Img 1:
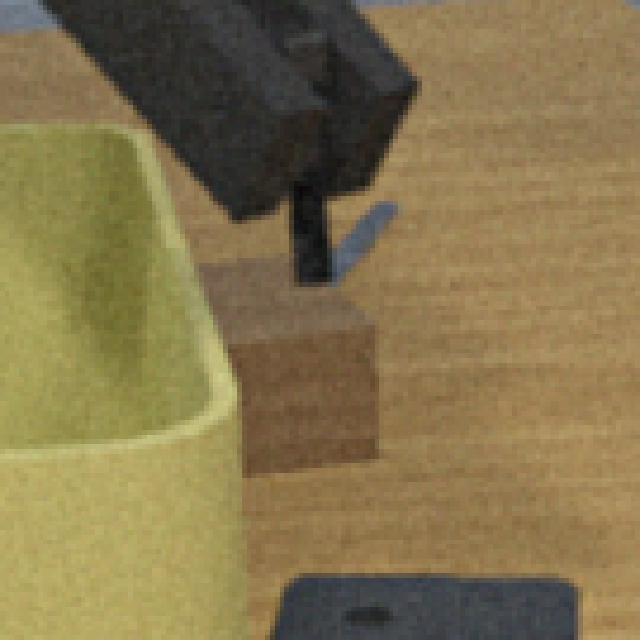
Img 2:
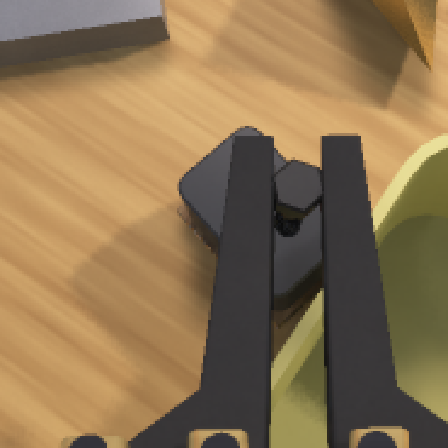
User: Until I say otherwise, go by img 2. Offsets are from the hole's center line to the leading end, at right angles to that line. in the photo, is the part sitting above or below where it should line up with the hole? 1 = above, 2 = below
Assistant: 2
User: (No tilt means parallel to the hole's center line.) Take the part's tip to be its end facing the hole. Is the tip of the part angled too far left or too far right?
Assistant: Too far left
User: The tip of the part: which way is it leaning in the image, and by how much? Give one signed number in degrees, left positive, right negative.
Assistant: 4.0°
